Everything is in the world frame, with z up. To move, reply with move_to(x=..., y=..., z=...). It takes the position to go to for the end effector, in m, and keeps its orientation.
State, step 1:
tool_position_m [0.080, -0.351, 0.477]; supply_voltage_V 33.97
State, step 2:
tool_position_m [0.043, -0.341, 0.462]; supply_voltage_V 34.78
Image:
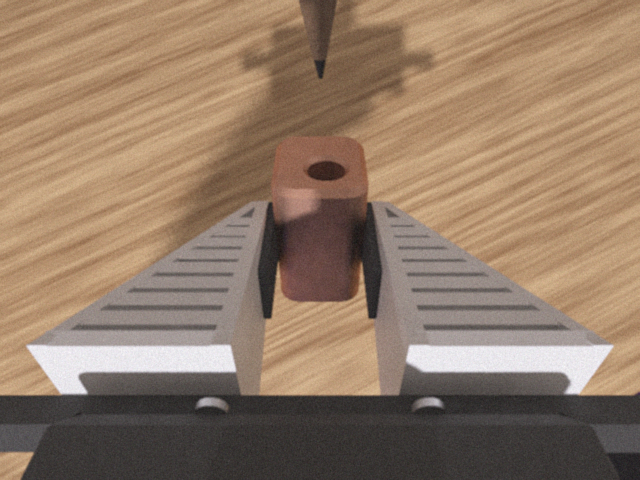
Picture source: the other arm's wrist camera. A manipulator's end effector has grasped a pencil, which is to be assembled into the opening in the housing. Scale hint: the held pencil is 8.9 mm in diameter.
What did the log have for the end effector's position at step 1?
[0.080, -0.351, 0.477]
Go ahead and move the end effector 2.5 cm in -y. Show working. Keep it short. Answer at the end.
Now at [0.043, -0.341, 0.462]
Move by [0.000, -0.025, 0.000]
x: 0.043 + 0.000 = 0.043
y: -0.341 - 0.025 = -0.366
z: 0.462 + 0.000 = 0.462
Final answer: move_to(x=0.043, y=-0.366, z=0.462)
